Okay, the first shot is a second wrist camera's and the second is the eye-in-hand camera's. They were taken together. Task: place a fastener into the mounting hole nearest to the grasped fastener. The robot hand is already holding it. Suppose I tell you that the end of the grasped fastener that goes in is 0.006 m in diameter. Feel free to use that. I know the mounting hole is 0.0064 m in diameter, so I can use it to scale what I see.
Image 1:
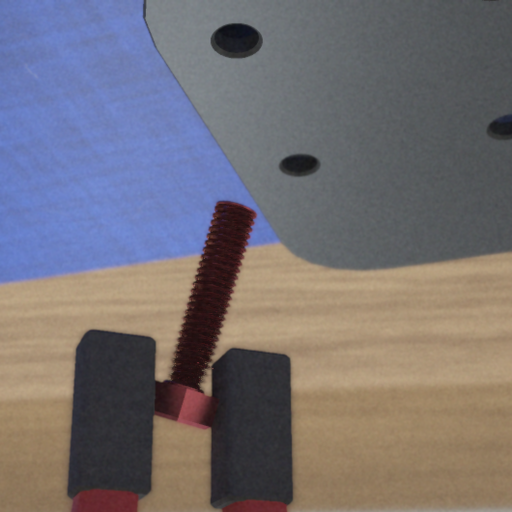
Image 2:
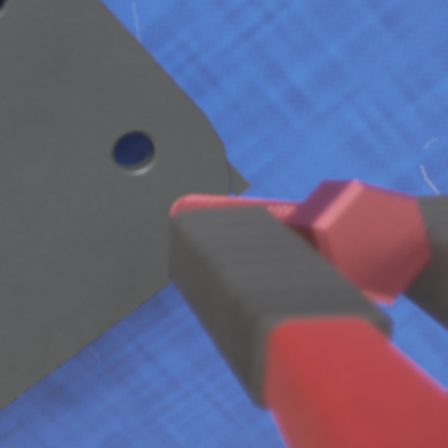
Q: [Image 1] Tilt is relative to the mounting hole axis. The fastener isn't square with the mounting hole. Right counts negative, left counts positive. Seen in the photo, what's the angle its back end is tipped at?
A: 16°
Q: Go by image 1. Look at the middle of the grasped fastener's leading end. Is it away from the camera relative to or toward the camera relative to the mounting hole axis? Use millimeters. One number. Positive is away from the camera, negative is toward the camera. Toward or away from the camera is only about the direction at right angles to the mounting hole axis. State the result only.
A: 0.6
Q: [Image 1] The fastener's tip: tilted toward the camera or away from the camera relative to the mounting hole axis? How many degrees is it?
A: Toward, 14°
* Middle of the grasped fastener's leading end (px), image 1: (236, 208)
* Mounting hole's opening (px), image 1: (236, 41)
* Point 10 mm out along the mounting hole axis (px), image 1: (236, 100)
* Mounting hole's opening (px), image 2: (135, 153)
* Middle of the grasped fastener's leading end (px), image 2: (191, 218)
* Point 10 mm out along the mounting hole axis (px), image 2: (154, 175)
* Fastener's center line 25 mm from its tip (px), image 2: (338, 237)
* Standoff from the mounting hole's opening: 26.4 mm
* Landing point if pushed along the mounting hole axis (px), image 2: (133, 150)
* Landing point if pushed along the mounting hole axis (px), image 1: (237, 44)
